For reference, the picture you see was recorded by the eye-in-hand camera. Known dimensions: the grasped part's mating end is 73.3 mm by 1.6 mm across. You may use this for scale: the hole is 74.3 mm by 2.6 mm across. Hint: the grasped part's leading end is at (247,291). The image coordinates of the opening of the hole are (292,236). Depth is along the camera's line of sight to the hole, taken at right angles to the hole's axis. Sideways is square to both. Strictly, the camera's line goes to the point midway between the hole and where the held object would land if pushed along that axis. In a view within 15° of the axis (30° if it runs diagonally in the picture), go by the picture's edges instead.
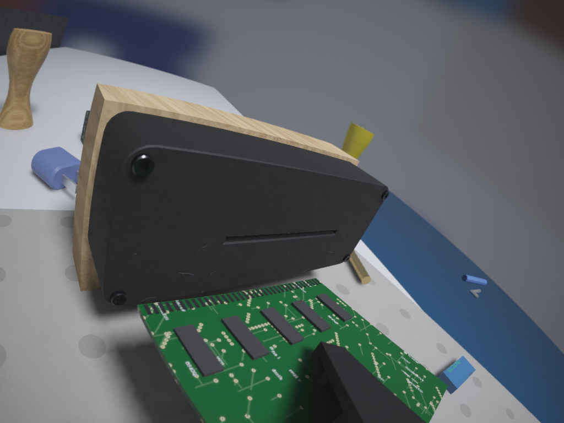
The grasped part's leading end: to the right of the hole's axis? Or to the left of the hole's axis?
left

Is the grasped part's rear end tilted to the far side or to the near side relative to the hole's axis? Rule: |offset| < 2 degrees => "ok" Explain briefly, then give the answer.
If it were straight, the grasped part would be seen about 62° from end-on
It's seen about 58° from end-on
Its rear end leans 62 - 58 = 4° to the near side, so its leading end points to the far side
Answer: near side

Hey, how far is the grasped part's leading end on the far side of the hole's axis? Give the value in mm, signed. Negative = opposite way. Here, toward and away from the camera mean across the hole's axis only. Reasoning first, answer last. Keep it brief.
Leading end at (247,291), hole at (292,236)
Gap along the axis ≈ 23.2 mm
Pushed straight in, it lands at (212,246)
Its miss has a component of 46.1 px to the near side
Scale that way ≈ 1.4 px/mm
Offset = 46.1 / 1.4 = 32.9 mm
Answer: -32.9

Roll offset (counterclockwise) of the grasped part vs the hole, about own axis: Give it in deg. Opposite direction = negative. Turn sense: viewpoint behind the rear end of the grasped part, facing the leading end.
-3
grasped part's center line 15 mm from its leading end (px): (276,323)
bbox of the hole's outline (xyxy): [226, 230, 337, 243]
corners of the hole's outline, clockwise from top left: (228,237), (337,230), (335,234), (226,243)
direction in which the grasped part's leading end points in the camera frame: [-0.64, -0.48, 0.60]
